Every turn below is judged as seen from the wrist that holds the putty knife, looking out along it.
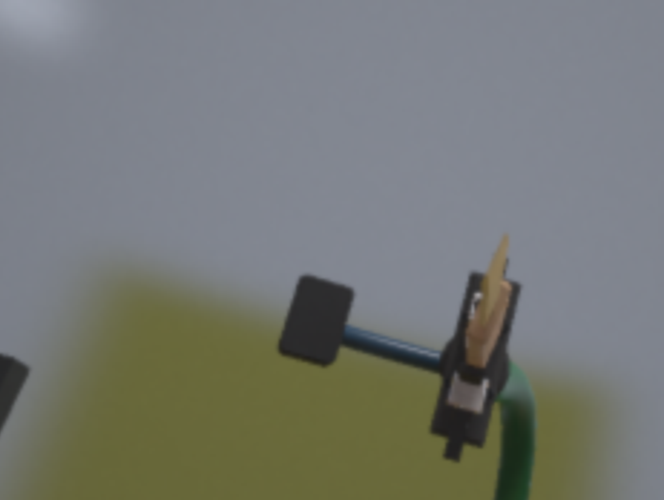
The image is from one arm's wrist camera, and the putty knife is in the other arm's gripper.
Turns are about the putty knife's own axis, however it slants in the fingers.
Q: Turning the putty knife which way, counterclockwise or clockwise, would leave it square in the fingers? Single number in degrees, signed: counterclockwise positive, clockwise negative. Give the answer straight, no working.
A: -11
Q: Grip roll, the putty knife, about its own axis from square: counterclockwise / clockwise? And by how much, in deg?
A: 11 degrees counterclockwise
